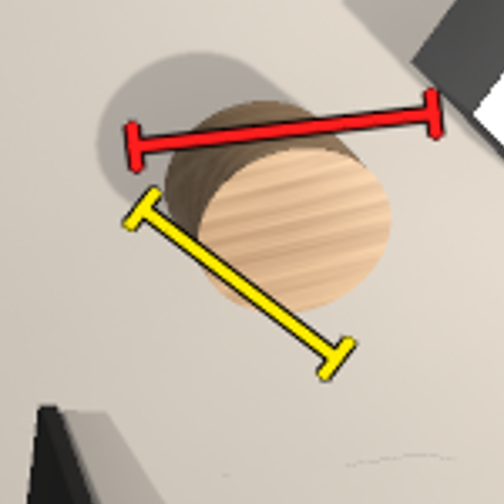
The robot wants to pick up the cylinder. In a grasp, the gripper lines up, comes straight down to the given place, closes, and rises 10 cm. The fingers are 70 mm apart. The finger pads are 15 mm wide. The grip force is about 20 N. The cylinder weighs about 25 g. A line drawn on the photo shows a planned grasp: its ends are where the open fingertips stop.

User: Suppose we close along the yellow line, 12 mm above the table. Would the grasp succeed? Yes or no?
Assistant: No
